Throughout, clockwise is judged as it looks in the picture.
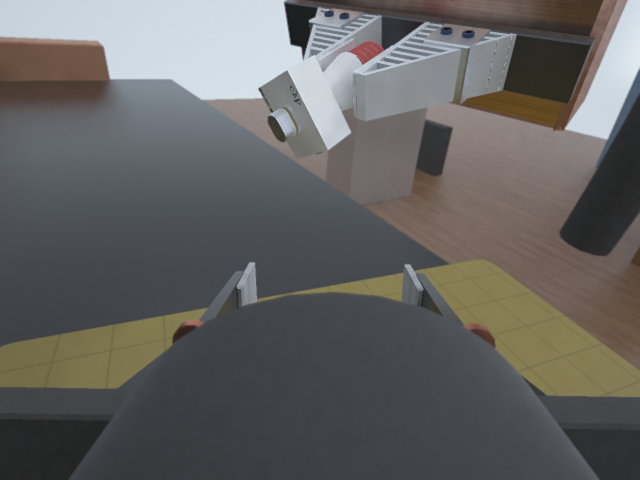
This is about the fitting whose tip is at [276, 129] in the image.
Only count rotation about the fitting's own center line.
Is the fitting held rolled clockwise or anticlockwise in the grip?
Anticlockwise

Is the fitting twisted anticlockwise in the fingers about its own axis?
Yes
